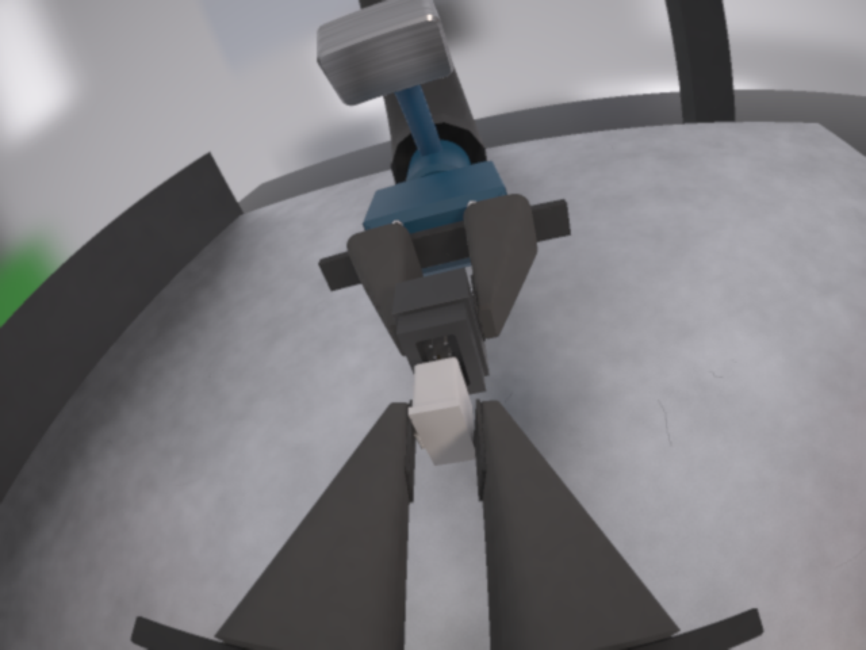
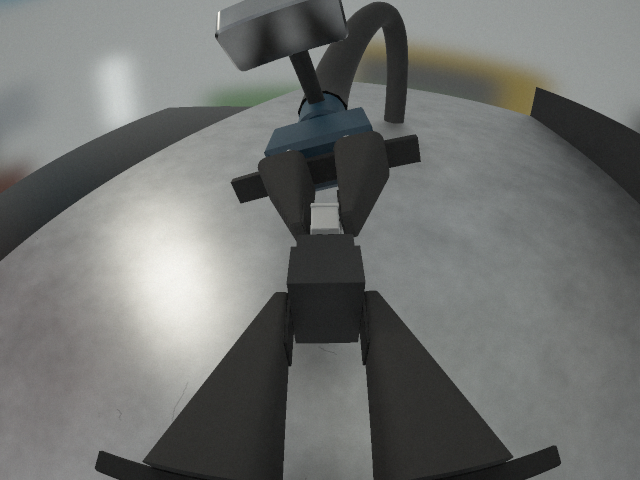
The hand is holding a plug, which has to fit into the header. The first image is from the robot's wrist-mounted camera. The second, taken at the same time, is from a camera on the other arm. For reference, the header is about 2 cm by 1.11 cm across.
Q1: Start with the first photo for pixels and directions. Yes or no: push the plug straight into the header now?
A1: Yes. It's lined up and straight, so slide it straight in.

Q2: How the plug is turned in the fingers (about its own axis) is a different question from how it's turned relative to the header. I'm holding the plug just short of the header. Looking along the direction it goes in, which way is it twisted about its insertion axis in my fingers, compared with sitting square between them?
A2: Counterclockwise

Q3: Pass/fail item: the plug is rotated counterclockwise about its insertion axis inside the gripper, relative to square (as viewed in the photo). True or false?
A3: True
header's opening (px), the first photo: [444, 365]
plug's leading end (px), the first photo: [444, 387]
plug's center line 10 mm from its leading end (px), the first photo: [445, 416]
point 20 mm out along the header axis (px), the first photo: [445, 420]
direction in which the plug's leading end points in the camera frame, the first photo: [0.01, -0.60, 0.80]
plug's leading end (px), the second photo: [325, 249]
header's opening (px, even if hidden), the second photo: [325, 264]
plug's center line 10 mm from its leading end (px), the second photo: [325, 233]
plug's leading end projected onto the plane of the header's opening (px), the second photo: [325, 264]
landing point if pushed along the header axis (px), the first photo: [444, 365]
